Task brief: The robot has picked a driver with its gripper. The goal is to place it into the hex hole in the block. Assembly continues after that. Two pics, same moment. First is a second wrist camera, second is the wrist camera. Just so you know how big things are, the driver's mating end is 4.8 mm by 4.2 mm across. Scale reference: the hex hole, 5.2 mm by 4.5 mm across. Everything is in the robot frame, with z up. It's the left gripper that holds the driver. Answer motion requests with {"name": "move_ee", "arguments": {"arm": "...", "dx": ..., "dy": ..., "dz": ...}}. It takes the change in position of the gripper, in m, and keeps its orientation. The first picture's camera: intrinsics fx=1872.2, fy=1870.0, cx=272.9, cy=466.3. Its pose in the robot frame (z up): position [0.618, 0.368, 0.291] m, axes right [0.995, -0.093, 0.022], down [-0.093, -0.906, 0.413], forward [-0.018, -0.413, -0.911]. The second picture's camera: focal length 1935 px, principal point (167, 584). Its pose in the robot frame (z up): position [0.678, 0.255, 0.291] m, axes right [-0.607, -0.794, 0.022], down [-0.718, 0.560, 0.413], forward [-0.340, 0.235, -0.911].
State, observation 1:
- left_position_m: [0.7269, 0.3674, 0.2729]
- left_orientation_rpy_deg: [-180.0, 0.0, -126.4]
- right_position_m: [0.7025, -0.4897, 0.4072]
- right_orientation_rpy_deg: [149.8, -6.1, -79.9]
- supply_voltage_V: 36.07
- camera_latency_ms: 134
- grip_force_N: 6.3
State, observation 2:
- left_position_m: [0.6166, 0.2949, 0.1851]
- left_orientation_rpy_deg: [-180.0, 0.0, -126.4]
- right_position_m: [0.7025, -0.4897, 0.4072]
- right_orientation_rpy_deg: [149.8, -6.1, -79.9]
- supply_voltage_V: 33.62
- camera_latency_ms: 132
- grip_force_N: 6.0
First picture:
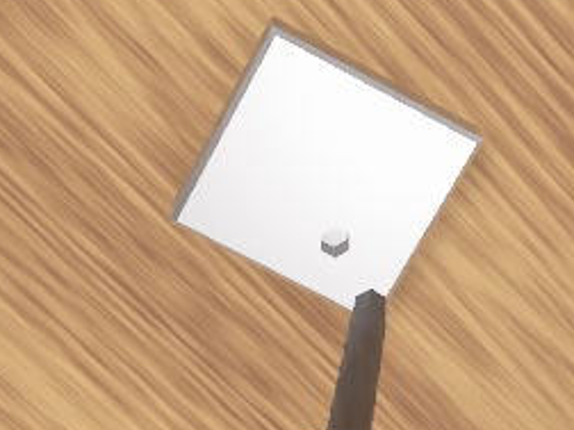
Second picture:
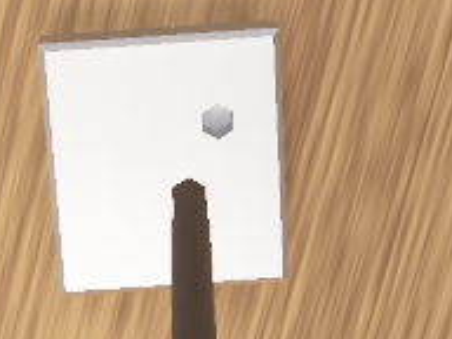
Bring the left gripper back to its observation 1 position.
{"name": "move_ee", "arguments": {"arm": "left", "dx": 0.1103, "dy": 0.0725, "dz": 0.0878}}
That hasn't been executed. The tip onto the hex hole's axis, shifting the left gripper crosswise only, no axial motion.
{"name": "move_ee", "arguments": {"arm": "left", "dx": -0.0029, "dy": -0.0047, "dz": 0.0000}}
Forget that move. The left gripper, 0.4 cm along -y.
{"name": "move_ee", "arguments": {"arm": "left", "dx": 0.0000, "dy": -0.0040, "dz": 0.0000}}
